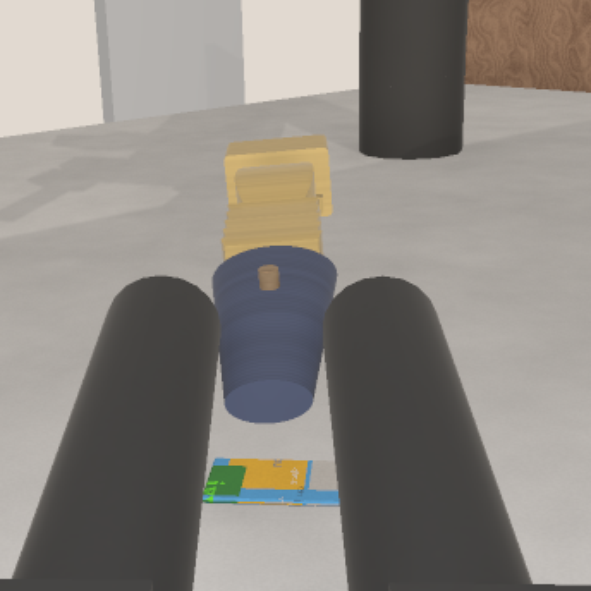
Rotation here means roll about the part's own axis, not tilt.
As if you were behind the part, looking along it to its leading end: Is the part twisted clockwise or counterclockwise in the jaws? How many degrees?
counterclockwise, 5°
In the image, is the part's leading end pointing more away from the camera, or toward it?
away
